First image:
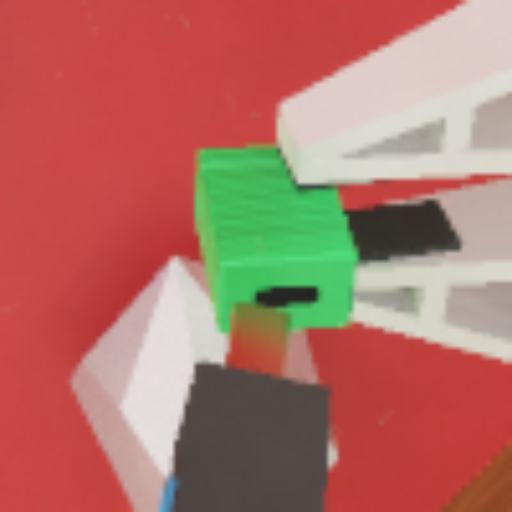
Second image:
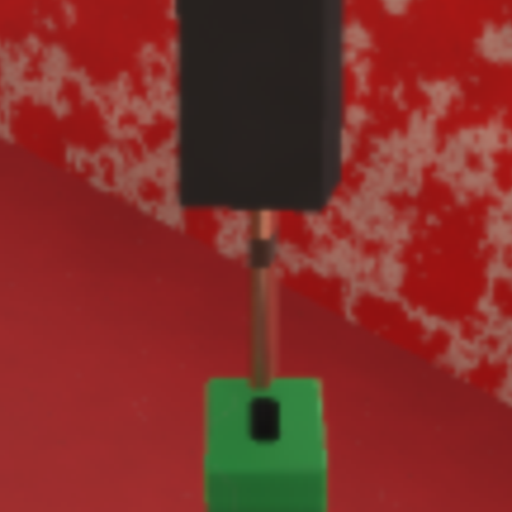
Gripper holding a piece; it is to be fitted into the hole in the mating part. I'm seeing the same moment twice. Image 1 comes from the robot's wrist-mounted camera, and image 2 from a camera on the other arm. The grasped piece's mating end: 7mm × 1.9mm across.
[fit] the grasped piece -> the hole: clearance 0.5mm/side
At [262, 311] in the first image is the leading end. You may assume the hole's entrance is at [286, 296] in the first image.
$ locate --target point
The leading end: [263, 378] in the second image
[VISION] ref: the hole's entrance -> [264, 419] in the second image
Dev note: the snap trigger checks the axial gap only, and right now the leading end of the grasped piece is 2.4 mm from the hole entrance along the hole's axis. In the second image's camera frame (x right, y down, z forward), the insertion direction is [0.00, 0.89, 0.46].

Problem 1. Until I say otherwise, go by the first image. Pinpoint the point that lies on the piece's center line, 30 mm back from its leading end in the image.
[243, 497]
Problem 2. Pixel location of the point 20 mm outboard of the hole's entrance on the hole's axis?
[315, 412]
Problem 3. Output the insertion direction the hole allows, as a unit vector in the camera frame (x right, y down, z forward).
[-0.10, -0.69, 0.72]
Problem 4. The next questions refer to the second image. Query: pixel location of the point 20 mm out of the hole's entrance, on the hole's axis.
[266, 221]
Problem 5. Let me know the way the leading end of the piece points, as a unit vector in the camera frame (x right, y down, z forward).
[0.00, 0.96, 0.27]
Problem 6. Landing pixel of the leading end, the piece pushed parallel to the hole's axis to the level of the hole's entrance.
[263, 400]
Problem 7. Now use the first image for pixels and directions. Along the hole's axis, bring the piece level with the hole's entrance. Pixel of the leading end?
[259, 298]
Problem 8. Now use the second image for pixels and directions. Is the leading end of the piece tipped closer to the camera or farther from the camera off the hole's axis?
closer
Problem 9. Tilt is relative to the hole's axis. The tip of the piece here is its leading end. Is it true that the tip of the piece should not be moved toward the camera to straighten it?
Yes
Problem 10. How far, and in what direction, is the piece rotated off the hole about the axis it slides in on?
10 degrees clockwise
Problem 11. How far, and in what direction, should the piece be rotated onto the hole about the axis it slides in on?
10 degrees counterclockwise
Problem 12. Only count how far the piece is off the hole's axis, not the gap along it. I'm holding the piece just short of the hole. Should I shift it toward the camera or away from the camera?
I should shift it toward the camera.
